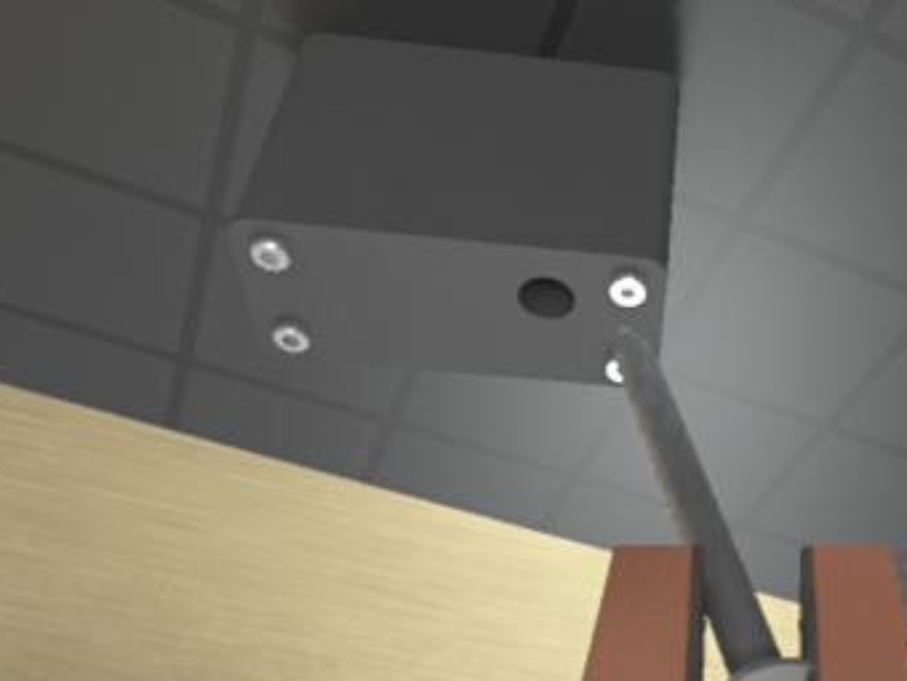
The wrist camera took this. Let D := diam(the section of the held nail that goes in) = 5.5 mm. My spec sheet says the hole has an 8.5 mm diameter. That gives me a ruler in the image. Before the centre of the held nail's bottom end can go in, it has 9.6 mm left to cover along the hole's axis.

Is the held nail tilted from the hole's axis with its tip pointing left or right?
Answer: Left
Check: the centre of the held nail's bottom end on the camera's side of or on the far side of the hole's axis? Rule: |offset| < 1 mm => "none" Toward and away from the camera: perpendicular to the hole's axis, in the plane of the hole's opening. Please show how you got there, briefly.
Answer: Tip at (623, 327), hole at (546, 298)
Gap along the axis ≈ 9.6 mm
Pushed straight in, it lands at (627, 279)
Its miss has a component of 30.4 px towards the camera
Scale that way ≈ 4.99 px/mm
Offset = 30.4 / 4.99 = 6.1 mm
=> Camera's side
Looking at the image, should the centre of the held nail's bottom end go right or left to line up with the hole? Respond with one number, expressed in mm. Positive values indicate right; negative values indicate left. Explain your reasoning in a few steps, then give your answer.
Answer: Tip at (623, 327), hole at (546, 298)
Gap along the axis ≈ 9.6 mm
Pushed straight in, it lands at (627, 279)
Its miss has a component of 78.1 px right
Scale that way ≈ 7.0 px/mm
Offset = 78.1 / 7.0 = 11.2 mm
=> -11.2
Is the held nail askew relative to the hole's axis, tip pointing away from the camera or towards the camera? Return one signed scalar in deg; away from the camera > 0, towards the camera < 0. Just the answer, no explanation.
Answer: 20
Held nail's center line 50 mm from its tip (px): (708, 545)
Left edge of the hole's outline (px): (517, 294)
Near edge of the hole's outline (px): (548, 277)
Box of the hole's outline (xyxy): [517, 277, 575, 319]
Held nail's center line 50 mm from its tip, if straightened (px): (592, 644)
